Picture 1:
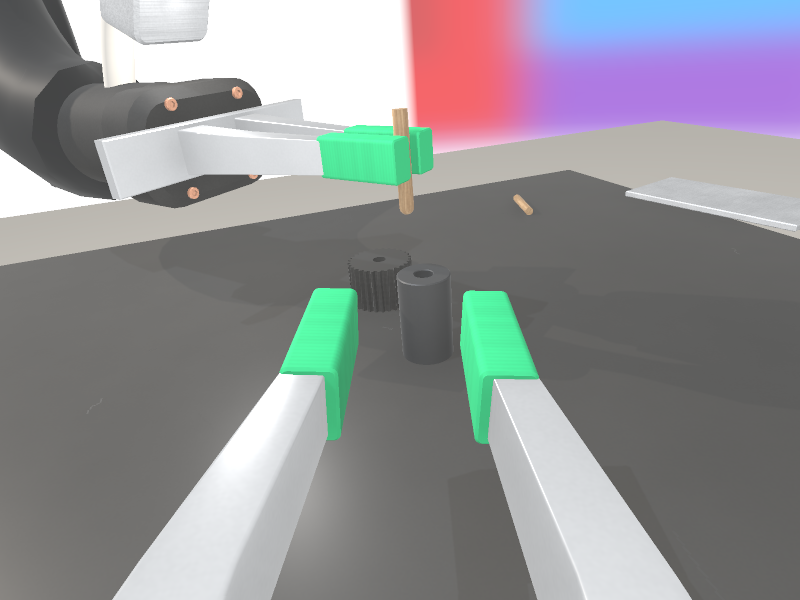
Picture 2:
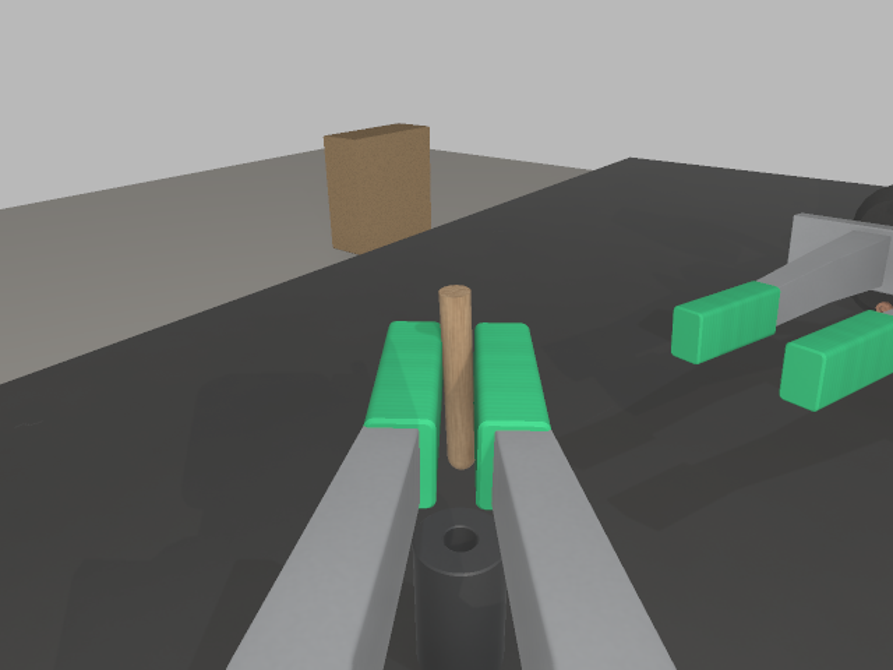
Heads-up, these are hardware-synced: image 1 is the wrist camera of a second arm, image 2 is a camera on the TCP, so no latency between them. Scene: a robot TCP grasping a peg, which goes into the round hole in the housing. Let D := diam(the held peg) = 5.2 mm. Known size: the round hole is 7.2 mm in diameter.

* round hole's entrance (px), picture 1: [423, 273]
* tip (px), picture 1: [407, 214]
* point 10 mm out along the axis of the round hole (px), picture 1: [421, 248]
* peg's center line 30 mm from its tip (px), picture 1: [400, 125]
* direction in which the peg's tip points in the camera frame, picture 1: [0.08, 0.91, 0.40]
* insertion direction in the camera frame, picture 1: [0.07, 0.90, 0.44]
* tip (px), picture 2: [462, 466]
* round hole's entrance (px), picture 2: [460, 538]
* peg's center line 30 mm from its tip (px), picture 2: [455, 321]
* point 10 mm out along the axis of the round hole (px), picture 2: [460, 500]
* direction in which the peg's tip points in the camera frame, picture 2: [0.04, 0.89, 0.45]
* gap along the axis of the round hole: 22 mm
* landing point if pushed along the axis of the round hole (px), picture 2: [461, 556]
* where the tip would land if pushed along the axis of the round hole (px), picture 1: [411, 271]
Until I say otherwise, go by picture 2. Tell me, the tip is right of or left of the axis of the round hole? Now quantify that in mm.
0 mm
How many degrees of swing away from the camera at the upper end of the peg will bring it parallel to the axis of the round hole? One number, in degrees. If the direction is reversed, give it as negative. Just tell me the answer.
2
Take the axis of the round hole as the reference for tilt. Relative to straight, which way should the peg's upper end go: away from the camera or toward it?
Its upper end should go away from the camera.
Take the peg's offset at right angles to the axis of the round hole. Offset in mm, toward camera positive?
5 mm
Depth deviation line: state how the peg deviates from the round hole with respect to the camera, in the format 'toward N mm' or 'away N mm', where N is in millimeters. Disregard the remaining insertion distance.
toward 5 mm
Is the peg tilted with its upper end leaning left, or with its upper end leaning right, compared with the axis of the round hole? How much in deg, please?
left, 2°
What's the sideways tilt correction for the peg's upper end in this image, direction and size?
Right, 2°
